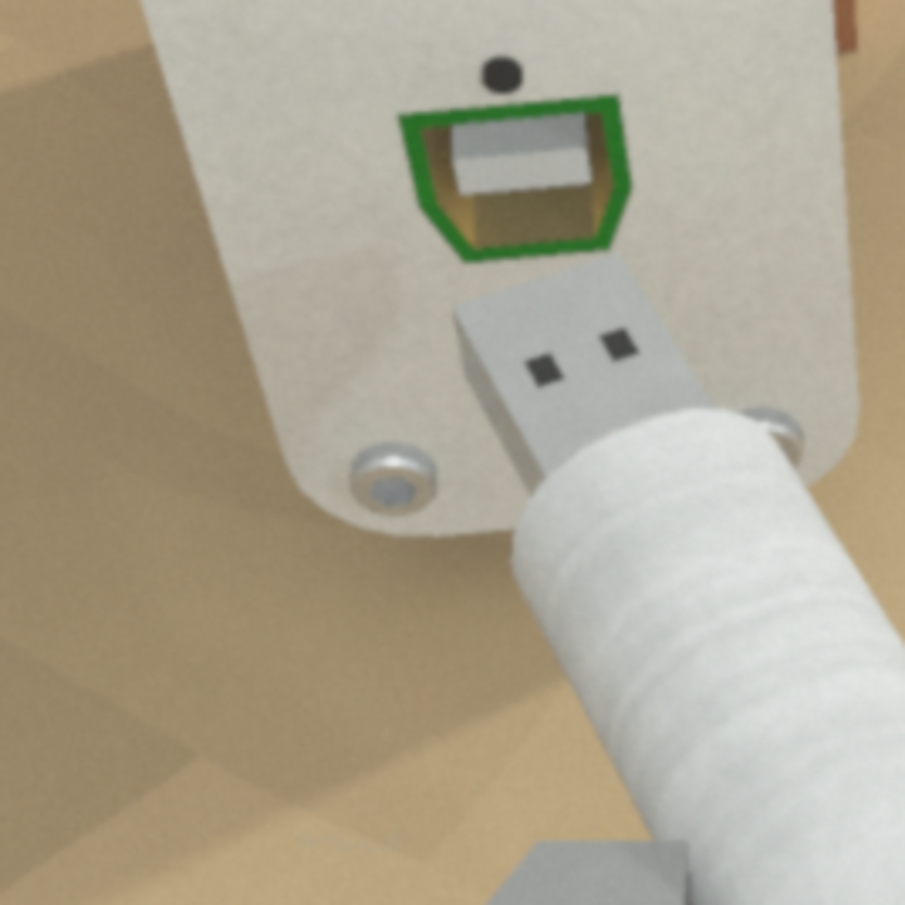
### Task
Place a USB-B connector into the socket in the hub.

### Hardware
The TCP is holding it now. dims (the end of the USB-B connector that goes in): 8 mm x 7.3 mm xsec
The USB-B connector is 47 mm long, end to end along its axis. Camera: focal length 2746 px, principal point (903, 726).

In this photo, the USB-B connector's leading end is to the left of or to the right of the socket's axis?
Right

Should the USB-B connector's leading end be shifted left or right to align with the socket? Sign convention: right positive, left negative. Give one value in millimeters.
-0.7

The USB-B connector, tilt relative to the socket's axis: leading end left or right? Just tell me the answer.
Left

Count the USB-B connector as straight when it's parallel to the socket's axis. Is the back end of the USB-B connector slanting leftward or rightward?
It slants rightward.

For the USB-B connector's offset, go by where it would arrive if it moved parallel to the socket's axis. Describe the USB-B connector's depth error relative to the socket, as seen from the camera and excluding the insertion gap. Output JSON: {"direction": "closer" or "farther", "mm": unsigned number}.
{"direction": "closer", "mm": 0.7}

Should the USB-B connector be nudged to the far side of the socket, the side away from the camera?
Yes

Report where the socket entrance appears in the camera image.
(523, 182)

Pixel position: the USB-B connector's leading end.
(542, 333)

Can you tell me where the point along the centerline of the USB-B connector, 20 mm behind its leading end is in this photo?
(718, 638)

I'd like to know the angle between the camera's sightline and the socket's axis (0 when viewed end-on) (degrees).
41

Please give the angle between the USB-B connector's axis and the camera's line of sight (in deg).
47

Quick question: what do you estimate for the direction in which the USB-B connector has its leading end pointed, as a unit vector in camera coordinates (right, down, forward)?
[-0.44, -0.72, 0.54]

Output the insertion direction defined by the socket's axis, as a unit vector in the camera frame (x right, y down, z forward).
[-0.10, -0.79, 0.60]

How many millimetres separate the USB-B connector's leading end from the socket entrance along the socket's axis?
11.1 mm

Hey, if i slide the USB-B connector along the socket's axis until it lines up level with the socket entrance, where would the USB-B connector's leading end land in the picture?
(538, 171)

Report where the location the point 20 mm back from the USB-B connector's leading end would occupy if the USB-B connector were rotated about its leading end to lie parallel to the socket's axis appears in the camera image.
(551, 675)
